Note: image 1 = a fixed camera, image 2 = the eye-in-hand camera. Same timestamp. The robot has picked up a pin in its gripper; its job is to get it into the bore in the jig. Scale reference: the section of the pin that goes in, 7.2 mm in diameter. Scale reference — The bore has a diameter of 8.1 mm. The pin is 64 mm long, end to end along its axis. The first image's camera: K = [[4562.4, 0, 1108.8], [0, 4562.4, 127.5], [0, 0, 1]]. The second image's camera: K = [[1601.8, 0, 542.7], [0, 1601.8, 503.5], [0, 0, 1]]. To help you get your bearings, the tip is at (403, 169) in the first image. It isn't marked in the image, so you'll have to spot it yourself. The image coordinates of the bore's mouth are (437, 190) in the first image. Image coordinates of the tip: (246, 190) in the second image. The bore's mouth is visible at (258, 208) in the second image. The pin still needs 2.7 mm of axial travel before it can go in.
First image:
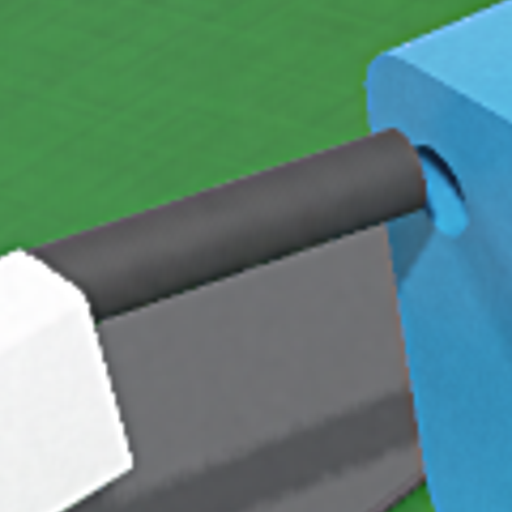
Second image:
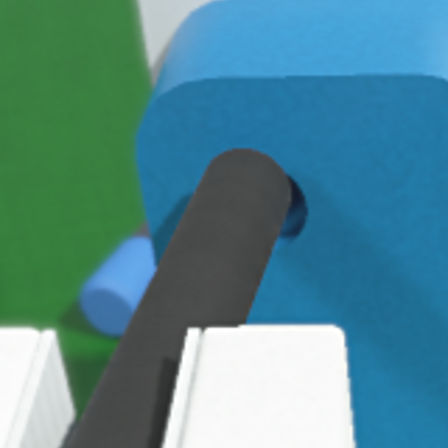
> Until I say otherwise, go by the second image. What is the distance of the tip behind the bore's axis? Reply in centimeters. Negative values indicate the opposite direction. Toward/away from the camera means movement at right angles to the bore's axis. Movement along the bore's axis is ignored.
-0.3
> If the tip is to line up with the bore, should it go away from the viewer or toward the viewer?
away
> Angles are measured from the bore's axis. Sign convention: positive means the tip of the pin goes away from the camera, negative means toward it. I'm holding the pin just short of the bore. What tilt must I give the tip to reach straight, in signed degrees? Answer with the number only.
-2
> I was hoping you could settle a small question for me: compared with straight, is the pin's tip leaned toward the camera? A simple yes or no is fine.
No
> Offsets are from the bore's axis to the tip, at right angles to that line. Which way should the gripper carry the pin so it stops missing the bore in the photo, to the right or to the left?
It should carry it to the right.
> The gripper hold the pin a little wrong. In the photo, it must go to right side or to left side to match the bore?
Right side
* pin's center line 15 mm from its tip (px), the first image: (238, 226)
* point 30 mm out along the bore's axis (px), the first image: (119, 334)
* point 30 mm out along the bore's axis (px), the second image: (212, 415)
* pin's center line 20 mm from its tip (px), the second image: (196, 306)
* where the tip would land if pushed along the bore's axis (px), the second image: (250, 174)
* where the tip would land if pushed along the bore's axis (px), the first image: (431, 157)
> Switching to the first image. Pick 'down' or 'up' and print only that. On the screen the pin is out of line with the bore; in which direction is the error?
up
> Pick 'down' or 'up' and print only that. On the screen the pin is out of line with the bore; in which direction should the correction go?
down
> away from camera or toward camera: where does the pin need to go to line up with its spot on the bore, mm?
away from camera, 1 mm
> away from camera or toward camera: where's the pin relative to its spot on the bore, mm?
toward camera, 1 mm
